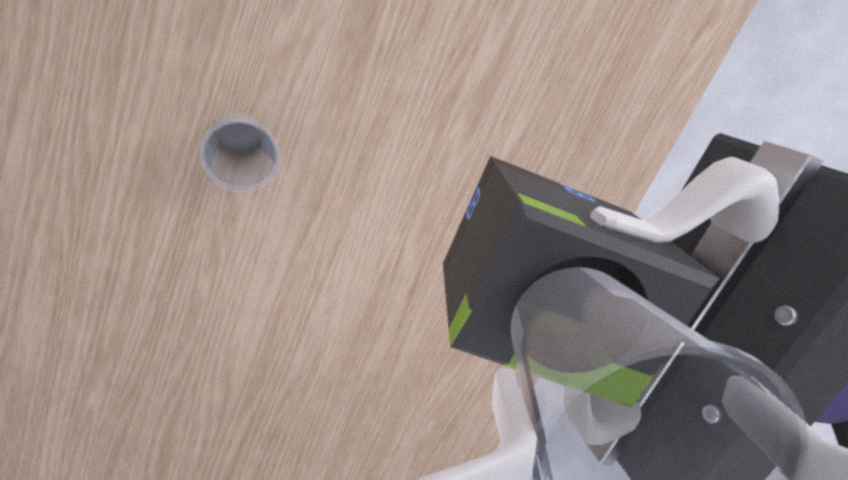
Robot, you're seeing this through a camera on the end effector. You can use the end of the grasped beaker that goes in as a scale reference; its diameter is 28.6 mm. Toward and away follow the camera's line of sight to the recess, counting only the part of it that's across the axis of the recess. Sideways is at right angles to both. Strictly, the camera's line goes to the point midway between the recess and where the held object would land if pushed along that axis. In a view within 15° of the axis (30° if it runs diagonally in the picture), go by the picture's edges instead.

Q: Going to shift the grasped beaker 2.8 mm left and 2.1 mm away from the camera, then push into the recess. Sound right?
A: No. That move goes the wrong way. Swing the grasped beaker's rear end 3 degrees left and 2 degrees away from the camera, pivoting on its tip. Shift the grasped beaker 2.8 mm right and 2.1 mm away from the camera. Then slide it straight in.
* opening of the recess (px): (581, 317)
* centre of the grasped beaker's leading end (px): (571, 324)
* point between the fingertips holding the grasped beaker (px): (618, 386)
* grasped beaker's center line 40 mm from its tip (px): (652, 446)
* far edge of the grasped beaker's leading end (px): (597, 368)
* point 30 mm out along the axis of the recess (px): (631, 401)
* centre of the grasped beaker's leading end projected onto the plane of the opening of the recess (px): (567, 316)
